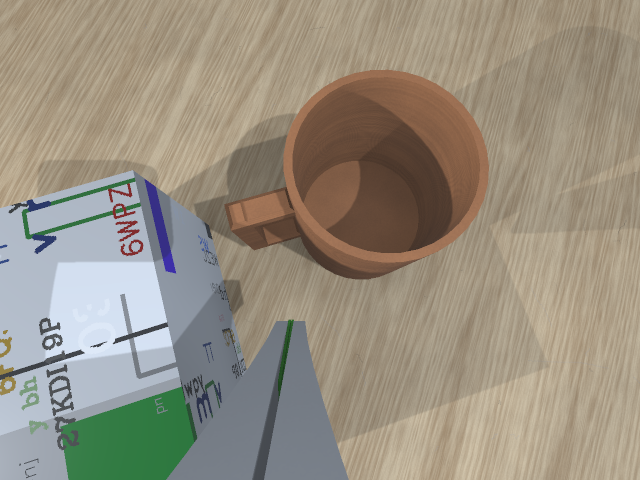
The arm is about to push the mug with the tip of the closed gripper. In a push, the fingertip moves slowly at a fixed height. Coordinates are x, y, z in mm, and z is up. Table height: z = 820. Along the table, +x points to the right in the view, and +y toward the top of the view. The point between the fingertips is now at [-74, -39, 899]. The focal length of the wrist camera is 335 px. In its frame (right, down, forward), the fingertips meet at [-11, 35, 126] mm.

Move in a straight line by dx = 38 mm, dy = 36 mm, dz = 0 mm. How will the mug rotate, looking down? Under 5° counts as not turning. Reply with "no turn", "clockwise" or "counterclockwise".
counterclockwise
